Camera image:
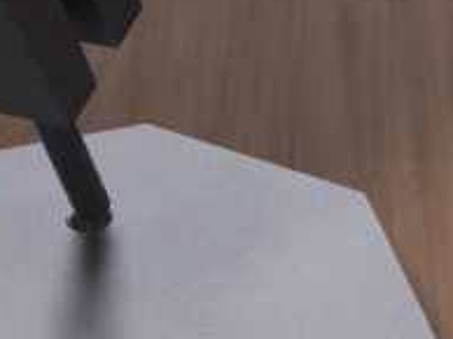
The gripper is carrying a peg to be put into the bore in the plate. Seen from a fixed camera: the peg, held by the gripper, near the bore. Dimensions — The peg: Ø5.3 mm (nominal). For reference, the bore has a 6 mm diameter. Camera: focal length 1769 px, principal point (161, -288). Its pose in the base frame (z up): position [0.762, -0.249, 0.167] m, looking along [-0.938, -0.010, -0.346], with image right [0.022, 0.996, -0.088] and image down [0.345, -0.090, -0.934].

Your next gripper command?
Swing the peg's tail end 12° right and 14° away from the camera, pivoting on its tip. Shift the peg 1 mm left. Then slide it straight in.

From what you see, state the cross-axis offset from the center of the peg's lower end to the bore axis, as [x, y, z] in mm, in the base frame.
[-0.4, -0.6, 0.0]

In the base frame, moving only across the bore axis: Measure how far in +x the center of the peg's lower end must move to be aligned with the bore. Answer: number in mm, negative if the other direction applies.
0

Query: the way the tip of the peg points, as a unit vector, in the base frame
[-0.26, 0.19, -0.95]

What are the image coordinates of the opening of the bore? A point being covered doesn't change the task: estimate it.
(89, 217)

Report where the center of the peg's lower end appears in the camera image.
(92, 205)

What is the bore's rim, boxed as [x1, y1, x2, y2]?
[68, 204, 110, 230]

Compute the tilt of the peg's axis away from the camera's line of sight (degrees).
42°

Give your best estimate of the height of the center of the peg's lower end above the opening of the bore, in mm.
2 mm

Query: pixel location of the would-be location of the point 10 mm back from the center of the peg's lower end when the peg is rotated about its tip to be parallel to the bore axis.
(85, 144)

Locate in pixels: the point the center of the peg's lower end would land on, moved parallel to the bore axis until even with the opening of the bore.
(93, 218)

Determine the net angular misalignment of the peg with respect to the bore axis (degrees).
18°
